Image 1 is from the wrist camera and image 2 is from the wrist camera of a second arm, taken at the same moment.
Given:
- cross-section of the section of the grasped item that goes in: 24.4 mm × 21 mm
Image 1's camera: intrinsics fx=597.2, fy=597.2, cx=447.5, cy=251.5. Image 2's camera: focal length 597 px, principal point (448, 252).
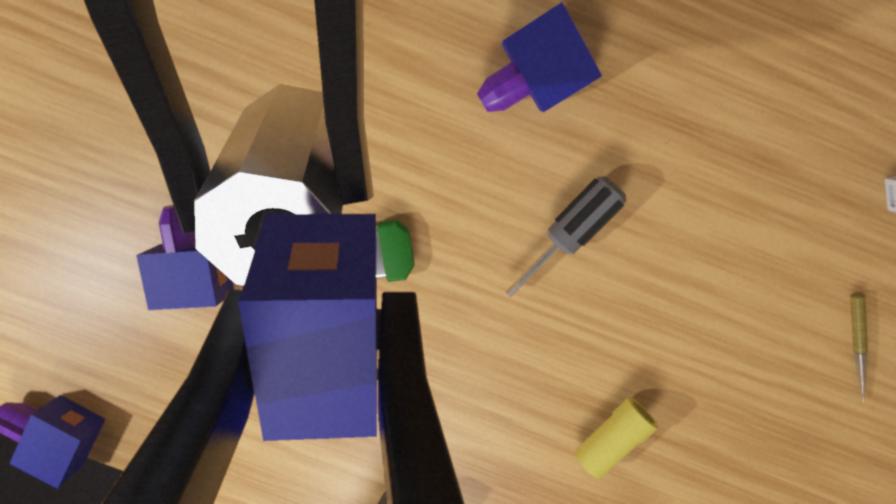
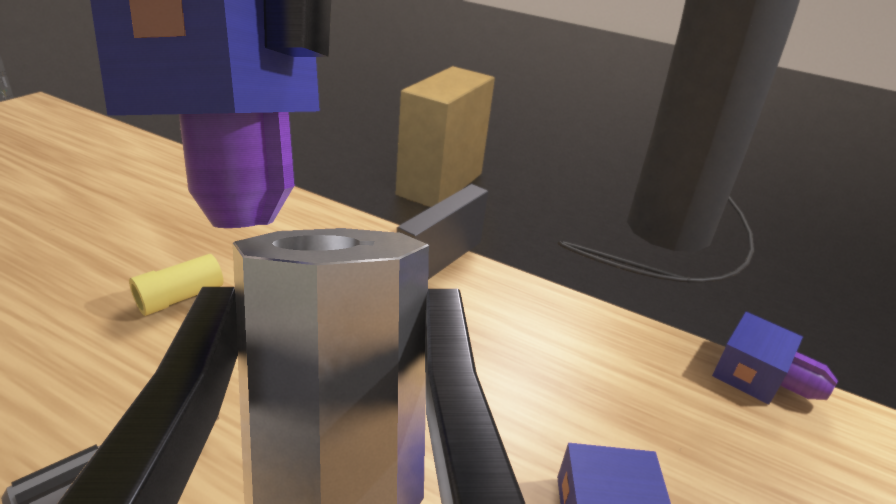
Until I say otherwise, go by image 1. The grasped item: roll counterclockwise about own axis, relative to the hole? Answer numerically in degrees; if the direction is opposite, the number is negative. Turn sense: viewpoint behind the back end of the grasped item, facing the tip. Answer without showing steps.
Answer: -13
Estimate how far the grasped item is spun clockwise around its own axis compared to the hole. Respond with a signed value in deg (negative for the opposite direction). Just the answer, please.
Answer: 13
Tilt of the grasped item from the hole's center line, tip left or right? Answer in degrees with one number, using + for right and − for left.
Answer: -1
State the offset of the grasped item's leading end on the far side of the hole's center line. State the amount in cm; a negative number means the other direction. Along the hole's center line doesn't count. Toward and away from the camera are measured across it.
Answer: -0.9
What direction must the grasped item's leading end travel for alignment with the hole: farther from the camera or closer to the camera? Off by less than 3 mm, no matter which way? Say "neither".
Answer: farther
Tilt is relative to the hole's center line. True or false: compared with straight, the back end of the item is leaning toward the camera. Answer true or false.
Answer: true
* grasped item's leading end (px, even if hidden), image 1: (332, 231)
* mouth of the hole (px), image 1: (278, 235)
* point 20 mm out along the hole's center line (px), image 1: (266, 273)
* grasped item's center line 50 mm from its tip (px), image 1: (319, 339)
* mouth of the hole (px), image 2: (317, 242)
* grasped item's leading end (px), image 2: (239, 223)
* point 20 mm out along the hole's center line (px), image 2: (315, 161)
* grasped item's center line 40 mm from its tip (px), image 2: (221, 51)
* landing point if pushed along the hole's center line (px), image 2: (239, 241)
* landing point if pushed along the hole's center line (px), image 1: (333, 223)
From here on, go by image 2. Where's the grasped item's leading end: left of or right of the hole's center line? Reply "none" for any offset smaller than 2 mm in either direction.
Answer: left
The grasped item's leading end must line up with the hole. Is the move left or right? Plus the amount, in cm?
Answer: right, 1.8 cm
